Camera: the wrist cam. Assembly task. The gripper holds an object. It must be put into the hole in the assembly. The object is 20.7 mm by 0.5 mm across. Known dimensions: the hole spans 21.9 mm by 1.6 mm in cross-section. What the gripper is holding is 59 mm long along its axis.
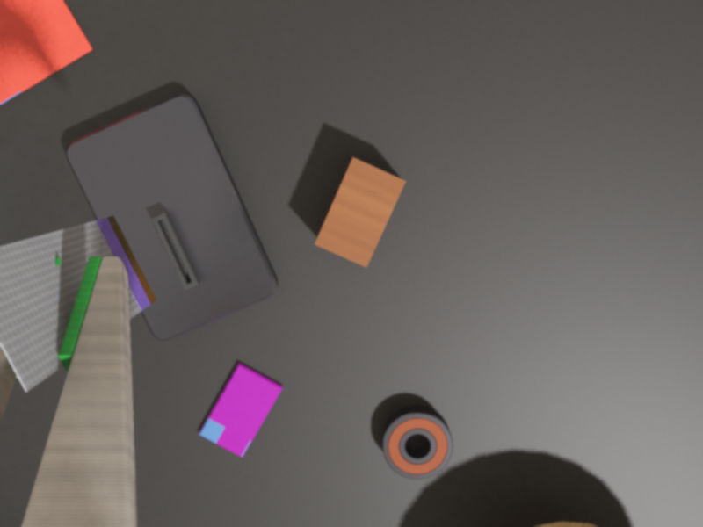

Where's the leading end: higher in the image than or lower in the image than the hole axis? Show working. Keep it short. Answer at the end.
Leading end at (134, 258), hole at (174, 251)
Gap along the axis ≈ 69.2 mm
Pushed straight in, it lands at (200, 227)
Its miss has a component of 24.6 px up in the image
Scale that way ≈ 3.14 px/mm
Offset = 24.6 / 3.14 = 7.8 mm
Answer: higher

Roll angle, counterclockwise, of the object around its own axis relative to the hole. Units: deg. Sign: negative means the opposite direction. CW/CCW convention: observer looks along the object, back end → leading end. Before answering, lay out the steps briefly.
Across its leading end, its midline runs from (113, 217) to (154, 299)
Matched to the hole, that would run from (114, 217) to (154, 299)
So it's rolled about 1° counterclockwise
Answer: +1

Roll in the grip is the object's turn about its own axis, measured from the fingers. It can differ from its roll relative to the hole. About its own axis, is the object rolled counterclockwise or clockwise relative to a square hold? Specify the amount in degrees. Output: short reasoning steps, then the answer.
Across its leading end, its midline runs from (113, 217) to (154, 299)
Square in the fingers, that would run from (132, 213) to (136, 302)
So it's rolled about 24° counterclockwise
Answer: counterclockwise, 24°

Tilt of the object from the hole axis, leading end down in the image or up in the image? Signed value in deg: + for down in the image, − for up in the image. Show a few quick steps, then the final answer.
Leading end at (134, 258)
50 mm back along its center line: (23, 310)
If it were straight, that would be at (34, 306)
The difference has a component of 4.2 px down in the image
At about 6.5 px/mm, that's 4.2 / 6.5 = 0.6 mm
Its back end leans asin(0.6 / 50) = 1° that way, so its leading end points up in the image
Answer: -1

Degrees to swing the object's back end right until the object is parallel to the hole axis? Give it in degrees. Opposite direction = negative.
+2

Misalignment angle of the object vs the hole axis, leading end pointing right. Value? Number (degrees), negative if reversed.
+2

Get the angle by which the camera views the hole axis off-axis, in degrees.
16°

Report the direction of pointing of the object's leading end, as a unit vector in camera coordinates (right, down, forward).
[0.04, -0.17, 0.99]
